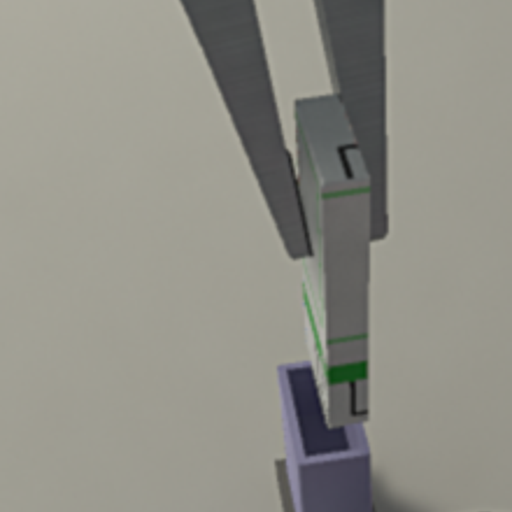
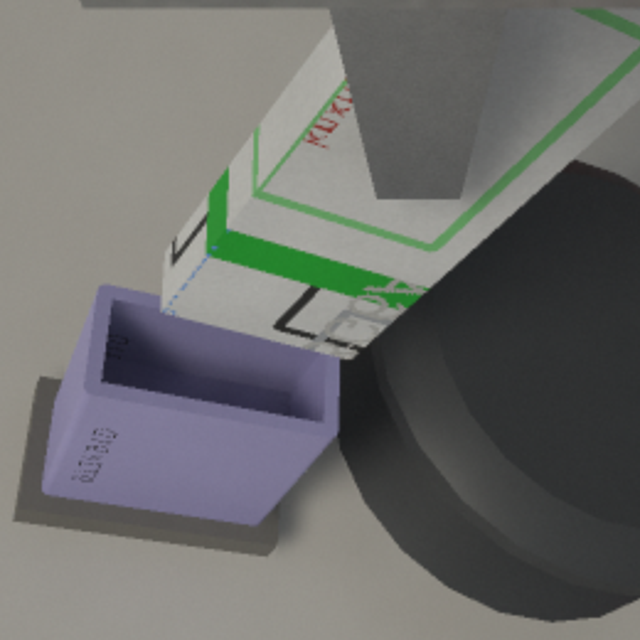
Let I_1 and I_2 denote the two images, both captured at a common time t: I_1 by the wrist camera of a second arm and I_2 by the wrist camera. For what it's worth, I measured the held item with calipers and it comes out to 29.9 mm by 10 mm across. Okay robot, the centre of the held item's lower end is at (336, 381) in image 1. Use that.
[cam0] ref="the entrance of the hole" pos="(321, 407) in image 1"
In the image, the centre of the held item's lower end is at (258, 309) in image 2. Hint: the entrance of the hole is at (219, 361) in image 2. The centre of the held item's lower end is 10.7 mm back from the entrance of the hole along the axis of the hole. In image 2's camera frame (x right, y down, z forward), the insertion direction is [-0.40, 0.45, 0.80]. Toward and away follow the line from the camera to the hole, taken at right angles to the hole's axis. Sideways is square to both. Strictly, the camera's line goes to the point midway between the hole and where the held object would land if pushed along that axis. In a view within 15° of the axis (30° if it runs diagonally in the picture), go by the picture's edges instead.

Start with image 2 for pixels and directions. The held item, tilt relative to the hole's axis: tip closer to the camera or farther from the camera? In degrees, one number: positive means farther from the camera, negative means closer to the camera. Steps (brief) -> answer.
If it were straight, the held item would be seen about 35° from end-on
It's seen about 39° from end-on
Its tail end leans 39 - 35 = 4° farther from the camera, so its tip points closer to the camera
Final answer: -4
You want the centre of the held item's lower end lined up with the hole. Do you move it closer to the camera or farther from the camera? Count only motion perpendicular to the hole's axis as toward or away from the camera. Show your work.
Image 2: tip at (258, 309), hole at (219, 361)
Image 1: tip at (336, 381), hole at (321, 407)
Let g be the gap along the axis, d the offset away from image 2's camera, and s the offset to the right in image 2
s ≈ 0.8 mm
In image 2 it looks 9.5 mm out along the axis: 0.52 g + 0.85 d = 9.5
In image 1 it looks 6.4 mm out along the axis: 0.73 g - 0.19 d - 0.65 s = 6.4
Solving: g = 10.7 mm, d = 4.6 mm
Final answer: Closer
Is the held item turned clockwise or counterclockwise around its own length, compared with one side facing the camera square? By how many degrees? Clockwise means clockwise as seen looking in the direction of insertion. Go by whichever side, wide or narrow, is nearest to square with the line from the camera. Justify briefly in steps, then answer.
Across its tip, its midline runs from (165, 284) to (344, 332)
Square to the camera, that would run from (184, 242) to (330, 374)
So it's rolled about 34° counterclockwise
Final answer: Counterclockwise, 34°
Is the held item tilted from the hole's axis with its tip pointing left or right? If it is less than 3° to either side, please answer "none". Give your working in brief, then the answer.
Tip at (258, 309)
50 mm back along its center line: (438, 112)
If it were straight, that would be at (388, 97)
The difference has a component of 51.5 px right
At about 8.72 px/mm, that's 51.5 / 8.72 = 5.9 mm
Its tail end leans asin(5.9 / 50) = 7° that way, so its tip points left
Final answer: Left
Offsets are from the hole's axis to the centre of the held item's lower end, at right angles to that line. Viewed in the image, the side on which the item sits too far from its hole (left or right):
Right
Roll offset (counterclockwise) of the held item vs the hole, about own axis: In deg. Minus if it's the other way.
2
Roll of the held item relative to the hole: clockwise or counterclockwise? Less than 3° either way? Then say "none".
none
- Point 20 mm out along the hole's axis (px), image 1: (317, 349)
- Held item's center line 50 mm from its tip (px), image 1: (332, 236)
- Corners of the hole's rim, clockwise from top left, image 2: (112, 298), (326, 343), (324, 423), (101, 382)
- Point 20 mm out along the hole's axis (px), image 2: (258, 296)
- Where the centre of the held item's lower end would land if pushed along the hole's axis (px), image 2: (237, 343)
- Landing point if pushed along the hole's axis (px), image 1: (338, 411)
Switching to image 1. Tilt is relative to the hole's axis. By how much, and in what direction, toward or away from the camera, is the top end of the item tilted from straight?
7° toward the camera
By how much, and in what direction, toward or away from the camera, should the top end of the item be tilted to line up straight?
7° away from the camera
